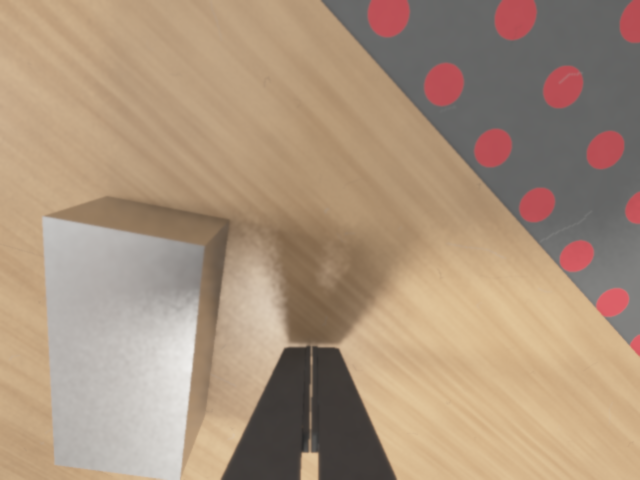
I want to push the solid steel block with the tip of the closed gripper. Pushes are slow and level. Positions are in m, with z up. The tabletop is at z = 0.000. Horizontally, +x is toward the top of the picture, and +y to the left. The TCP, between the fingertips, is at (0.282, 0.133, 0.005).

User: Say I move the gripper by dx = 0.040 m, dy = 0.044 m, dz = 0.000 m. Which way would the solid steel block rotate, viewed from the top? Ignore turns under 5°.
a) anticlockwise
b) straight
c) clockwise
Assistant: a

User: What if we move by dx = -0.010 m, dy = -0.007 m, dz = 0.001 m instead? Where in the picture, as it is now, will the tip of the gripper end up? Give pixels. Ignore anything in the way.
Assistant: (334, 382)

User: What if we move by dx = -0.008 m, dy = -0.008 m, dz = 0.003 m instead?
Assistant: (336, 379)
